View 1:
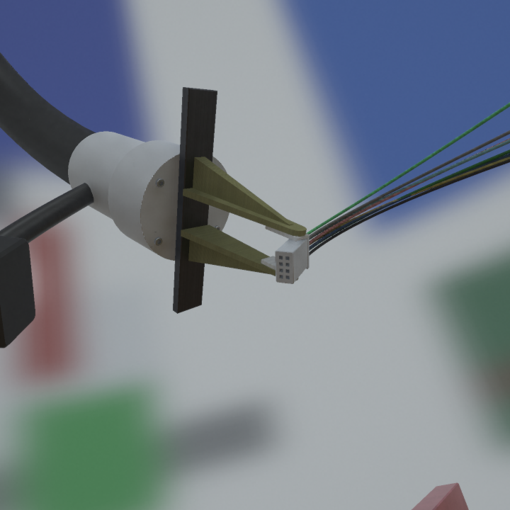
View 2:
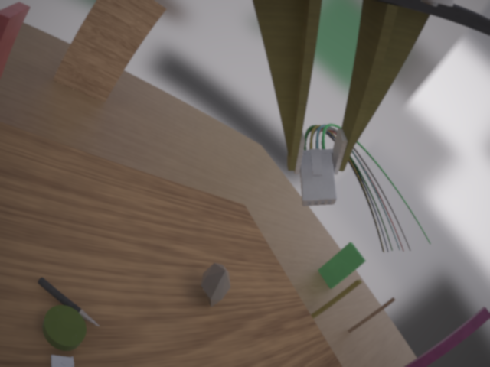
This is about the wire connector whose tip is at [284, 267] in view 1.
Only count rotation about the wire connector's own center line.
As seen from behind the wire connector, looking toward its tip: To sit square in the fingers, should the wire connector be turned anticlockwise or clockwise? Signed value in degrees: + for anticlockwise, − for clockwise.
9
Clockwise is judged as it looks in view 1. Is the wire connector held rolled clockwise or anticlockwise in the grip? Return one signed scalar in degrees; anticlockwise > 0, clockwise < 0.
9
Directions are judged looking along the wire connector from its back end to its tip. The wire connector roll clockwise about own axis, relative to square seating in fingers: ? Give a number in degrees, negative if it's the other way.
9
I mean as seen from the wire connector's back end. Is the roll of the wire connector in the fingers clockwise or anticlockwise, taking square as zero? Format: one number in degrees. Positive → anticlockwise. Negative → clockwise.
-9
